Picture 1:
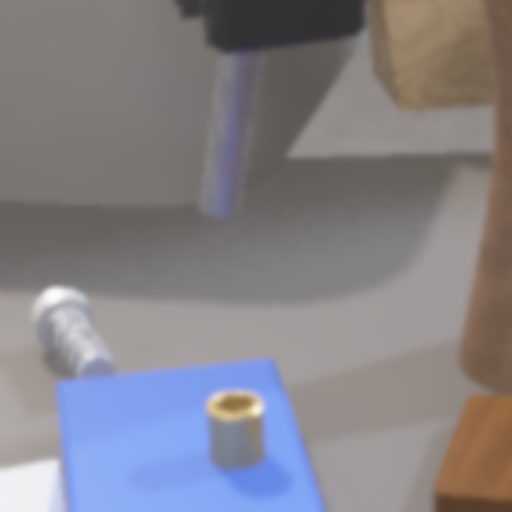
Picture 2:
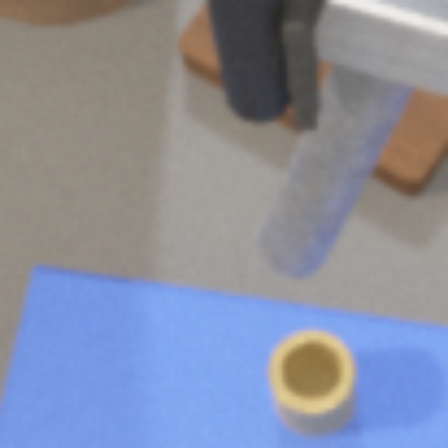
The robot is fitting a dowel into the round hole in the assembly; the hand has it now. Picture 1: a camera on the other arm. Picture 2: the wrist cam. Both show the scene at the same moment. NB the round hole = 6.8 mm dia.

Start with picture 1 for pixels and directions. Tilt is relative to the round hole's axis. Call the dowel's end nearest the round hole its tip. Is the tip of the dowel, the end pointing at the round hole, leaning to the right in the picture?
No

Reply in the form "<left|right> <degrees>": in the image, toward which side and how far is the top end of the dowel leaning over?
right 9.7

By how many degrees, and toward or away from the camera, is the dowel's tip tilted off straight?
14.2 degrees, away from the camera.

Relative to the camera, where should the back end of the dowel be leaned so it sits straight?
Away from the camera
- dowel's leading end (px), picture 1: x=220, y=206
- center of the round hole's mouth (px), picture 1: x=234, y=402
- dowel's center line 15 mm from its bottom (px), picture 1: x=231, y=128
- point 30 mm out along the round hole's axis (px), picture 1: x=223, y=237
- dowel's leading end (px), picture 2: x=293, y=246
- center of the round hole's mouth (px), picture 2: x=311, y=369
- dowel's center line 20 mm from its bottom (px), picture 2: x=348, y=129
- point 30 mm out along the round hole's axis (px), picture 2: x=296, y=267
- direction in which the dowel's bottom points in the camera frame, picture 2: [-0.25, 0.36, 0.90]
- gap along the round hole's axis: 35 mm
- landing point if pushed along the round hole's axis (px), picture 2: x=311, y=370
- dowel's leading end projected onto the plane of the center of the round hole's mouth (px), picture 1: x=233, y=402

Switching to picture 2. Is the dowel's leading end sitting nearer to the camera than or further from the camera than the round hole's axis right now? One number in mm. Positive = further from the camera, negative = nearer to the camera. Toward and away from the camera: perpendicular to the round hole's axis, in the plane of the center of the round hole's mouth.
0
